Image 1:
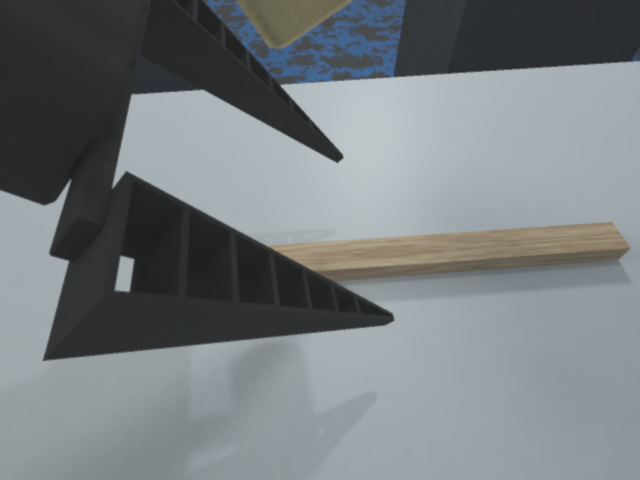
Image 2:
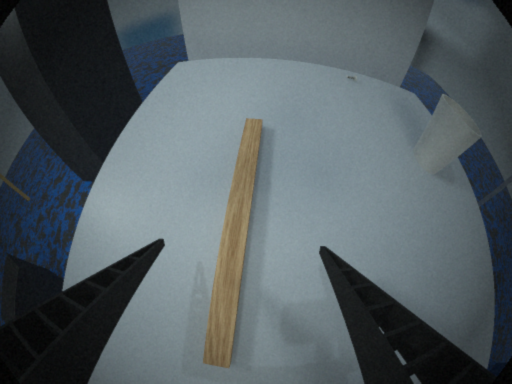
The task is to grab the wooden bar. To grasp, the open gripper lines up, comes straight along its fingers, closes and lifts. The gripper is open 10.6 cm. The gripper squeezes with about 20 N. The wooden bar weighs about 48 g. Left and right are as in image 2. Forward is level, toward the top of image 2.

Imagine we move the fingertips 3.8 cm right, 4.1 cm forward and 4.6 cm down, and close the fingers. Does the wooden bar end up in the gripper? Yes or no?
No

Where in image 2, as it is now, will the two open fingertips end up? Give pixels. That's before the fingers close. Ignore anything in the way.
(229, 214) and (335, 217)

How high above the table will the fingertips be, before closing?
0.6 cm

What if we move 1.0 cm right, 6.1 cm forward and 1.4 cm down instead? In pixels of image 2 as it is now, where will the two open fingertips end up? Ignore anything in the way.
(194, 179) and (315, 183)

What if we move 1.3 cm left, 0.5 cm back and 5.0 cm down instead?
(173, 259) and (287, 267)

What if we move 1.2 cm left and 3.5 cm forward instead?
(160, 197) and (298, 202)

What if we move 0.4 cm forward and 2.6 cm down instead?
(178, 245) and (308, 251)

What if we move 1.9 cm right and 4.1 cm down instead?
(203, 255) and (324, 258)

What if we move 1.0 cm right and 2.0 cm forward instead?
(181, 216) and (329, 221)

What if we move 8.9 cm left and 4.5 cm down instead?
(112, 245) and (203, 259)
